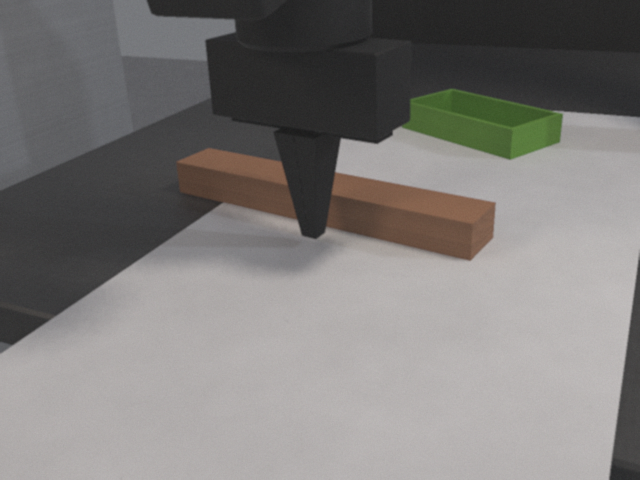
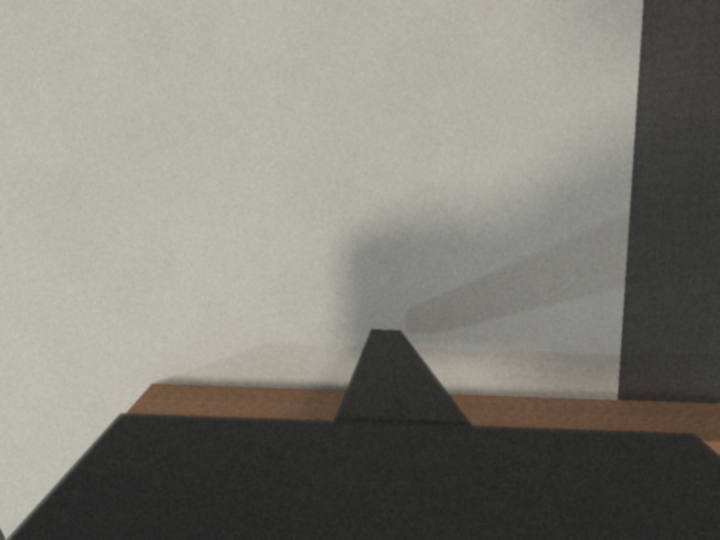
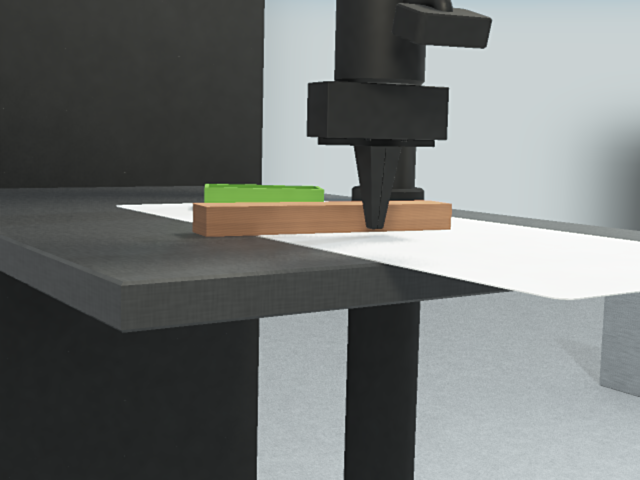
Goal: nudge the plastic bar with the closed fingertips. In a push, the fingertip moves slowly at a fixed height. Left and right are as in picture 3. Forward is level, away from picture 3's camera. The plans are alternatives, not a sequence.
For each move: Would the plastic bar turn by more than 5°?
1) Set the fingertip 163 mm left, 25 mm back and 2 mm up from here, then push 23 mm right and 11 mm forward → No.
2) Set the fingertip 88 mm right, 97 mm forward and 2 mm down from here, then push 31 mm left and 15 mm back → No.
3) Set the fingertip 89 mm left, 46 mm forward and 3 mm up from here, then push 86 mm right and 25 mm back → No.
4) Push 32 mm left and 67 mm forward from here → Yes.
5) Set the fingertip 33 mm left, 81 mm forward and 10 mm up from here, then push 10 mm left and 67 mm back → No.
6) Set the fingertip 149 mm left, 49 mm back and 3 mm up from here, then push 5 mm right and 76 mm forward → Yes.
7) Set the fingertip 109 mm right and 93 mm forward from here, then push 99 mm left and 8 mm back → Yes.
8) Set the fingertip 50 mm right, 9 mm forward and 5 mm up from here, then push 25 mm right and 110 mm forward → Yes.
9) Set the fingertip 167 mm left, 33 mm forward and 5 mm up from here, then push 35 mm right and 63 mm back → Yes.
